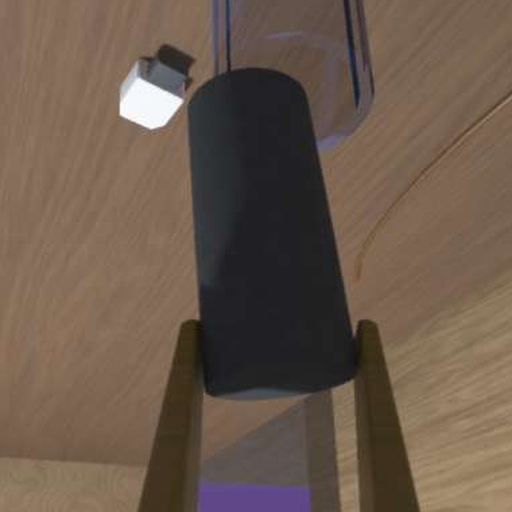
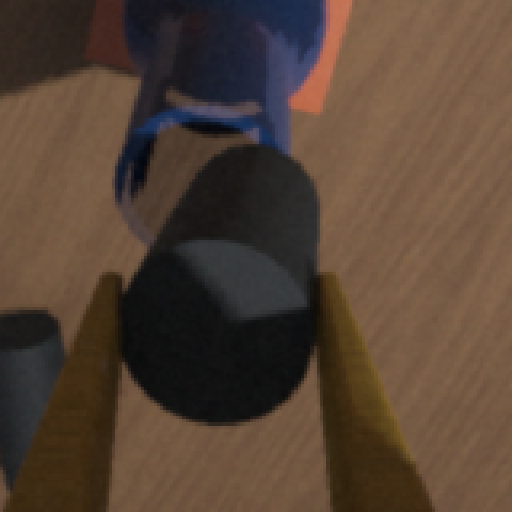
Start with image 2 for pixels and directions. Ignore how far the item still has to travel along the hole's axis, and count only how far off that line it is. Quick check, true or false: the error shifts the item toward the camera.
False

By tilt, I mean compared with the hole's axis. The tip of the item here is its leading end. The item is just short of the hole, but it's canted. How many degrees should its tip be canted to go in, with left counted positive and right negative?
+5.1°

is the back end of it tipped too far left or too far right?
left

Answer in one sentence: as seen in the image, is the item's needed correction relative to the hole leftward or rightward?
Its needed correction is leftward.

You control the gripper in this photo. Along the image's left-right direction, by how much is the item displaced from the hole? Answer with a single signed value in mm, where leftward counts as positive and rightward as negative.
-7.5 mm

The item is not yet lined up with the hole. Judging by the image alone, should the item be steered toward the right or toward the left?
Toward the left

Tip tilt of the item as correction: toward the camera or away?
As correction, the tip should be tilted 7.3° toward the camera.

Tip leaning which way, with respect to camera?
Away from the camera.

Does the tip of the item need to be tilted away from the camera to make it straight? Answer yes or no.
no
